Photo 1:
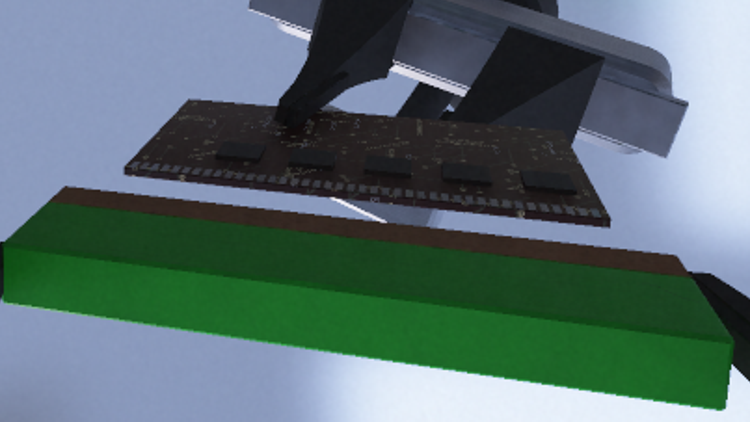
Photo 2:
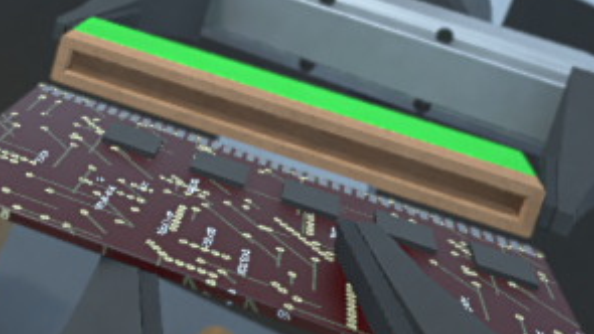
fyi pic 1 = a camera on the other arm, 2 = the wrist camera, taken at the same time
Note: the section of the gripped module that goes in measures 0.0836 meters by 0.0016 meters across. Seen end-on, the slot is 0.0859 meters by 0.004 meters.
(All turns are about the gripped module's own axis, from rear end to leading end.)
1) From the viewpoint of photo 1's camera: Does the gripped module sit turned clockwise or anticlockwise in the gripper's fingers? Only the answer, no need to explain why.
anticlockwise

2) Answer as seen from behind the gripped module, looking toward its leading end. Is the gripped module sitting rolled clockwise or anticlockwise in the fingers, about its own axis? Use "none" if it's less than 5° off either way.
clockwise

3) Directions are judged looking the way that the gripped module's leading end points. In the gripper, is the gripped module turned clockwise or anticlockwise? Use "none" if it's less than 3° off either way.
clockwise
